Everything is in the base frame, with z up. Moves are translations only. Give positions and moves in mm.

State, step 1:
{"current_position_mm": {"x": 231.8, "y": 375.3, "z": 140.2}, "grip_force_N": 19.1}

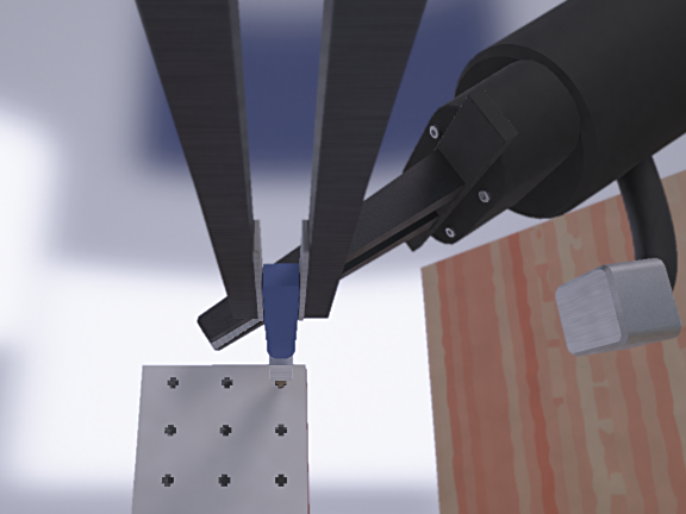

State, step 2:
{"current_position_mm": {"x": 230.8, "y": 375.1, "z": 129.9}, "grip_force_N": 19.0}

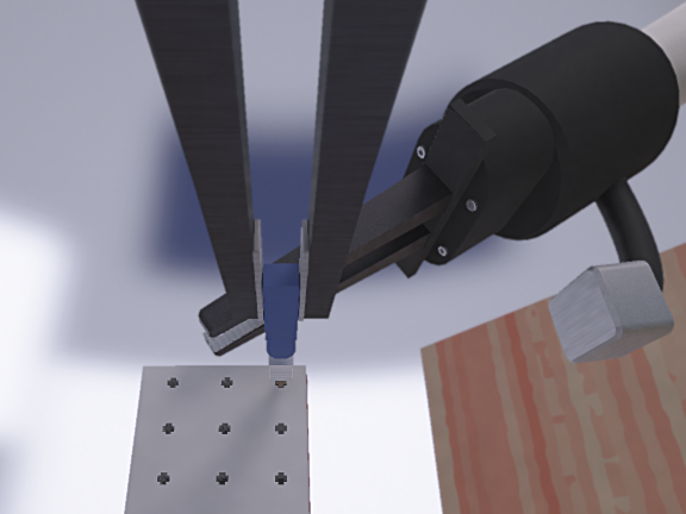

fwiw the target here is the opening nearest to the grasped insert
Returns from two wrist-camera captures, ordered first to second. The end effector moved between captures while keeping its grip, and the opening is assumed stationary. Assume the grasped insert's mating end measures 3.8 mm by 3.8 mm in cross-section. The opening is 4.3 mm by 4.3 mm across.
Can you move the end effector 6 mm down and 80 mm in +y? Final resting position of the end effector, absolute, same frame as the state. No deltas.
{"x": 230.8, "y": 455.1, "z": 123.9}

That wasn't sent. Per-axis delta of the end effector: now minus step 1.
{"x": -1.0, "y": -0.2, "z": -10.3}
